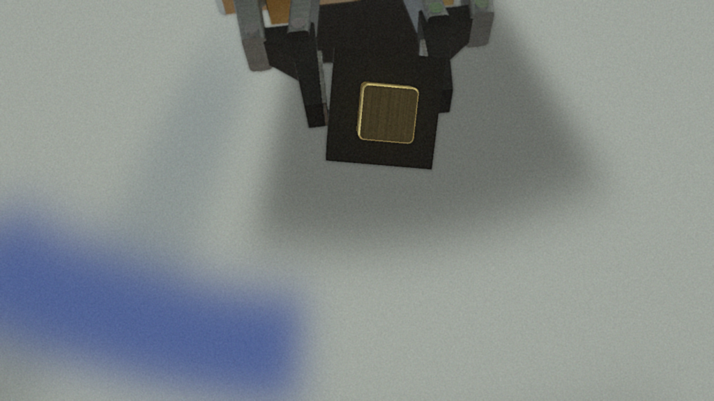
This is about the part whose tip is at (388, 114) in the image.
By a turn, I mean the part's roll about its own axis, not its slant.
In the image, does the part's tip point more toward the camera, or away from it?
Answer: toward

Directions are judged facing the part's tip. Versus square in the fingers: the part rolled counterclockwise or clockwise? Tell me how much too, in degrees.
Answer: clockwise, 12 degrees
